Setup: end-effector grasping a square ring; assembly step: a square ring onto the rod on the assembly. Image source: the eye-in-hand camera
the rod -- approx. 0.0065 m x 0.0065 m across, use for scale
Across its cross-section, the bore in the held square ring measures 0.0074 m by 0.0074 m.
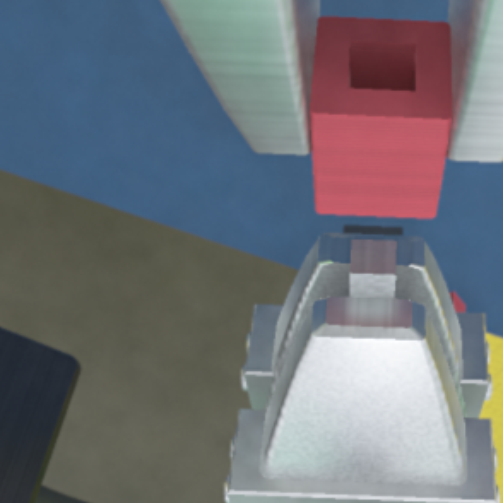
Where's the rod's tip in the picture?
(373, 256)
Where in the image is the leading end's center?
(377, 171)
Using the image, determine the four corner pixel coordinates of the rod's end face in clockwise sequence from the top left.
(351, 239), (396, 240), (396, 275), (349, 273)
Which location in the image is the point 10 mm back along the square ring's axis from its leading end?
(380, 111)
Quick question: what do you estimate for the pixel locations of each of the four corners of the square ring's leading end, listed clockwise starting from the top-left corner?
(322, 125), (434, 130), (435, 220), (315, 214)
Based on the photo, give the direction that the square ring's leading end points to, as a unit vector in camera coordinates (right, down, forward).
[-0.03, 0.43, 0.90]
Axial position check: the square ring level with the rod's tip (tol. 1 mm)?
no
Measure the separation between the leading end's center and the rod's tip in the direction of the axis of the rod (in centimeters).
1.2
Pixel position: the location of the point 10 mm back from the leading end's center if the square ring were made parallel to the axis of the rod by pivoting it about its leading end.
(379, 105)
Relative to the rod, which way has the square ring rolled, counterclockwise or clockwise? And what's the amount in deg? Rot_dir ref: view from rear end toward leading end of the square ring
0 deg
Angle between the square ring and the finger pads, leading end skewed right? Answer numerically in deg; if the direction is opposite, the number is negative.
-1
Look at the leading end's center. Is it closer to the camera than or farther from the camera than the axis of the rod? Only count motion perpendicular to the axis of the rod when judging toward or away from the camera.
farther
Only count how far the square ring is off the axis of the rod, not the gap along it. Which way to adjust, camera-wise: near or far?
Near.
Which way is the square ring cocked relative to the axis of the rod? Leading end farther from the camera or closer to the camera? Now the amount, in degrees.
6 deg farther
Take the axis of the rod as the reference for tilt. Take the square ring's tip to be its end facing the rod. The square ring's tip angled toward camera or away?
away
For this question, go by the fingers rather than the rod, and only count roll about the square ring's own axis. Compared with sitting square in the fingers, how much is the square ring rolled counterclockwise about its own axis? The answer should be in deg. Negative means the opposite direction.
0
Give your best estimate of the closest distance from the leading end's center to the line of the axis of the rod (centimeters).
0.4
